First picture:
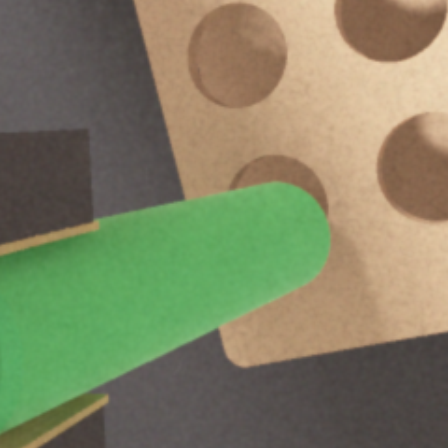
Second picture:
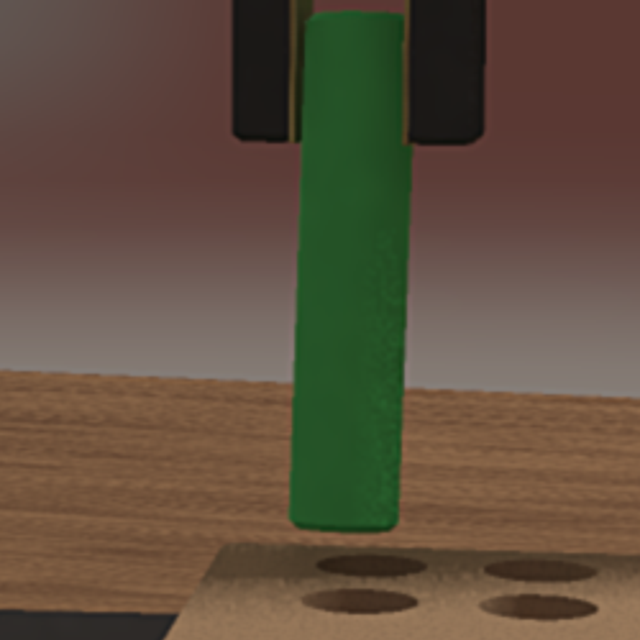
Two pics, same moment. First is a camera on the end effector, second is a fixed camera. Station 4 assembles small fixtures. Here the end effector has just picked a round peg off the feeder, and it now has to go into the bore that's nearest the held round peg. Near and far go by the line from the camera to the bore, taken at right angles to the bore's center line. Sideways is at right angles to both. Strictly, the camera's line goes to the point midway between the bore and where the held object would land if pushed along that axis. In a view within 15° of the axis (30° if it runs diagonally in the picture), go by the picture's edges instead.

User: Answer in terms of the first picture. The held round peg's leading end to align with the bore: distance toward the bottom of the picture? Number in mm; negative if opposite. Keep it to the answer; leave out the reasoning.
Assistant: -6.6

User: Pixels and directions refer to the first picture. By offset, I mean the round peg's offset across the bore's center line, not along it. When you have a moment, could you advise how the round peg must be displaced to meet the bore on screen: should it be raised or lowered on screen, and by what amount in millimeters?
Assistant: Raised, 6.6 mm

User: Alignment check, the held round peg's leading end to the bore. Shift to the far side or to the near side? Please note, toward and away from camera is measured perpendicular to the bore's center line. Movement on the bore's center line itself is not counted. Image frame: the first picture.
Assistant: far side

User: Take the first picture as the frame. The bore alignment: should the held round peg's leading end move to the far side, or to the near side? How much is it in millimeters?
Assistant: far side, 1.3 mm

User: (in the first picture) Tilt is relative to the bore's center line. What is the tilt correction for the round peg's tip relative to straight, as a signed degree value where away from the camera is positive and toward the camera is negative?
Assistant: +6°

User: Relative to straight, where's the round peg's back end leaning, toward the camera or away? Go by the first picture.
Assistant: It's leaning away from the camera.
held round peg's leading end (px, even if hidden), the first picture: (281, 235)
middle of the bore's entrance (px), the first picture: (275, 207)
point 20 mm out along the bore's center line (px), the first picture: (250, 216)
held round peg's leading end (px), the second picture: (343, 529)
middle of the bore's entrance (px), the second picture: (371, 565)
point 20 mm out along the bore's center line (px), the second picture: (372, 479)
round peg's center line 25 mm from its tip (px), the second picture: (347, 419)
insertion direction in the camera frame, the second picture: [0.01, 0.99, 0.17]
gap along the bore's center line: 8.7 mm
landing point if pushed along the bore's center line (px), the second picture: (342, 566)
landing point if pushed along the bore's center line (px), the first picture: (291, 231)

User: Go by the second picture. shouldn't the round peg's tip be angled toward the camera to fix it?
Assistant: no

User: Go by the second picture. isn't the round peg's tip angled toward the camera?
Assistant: yes
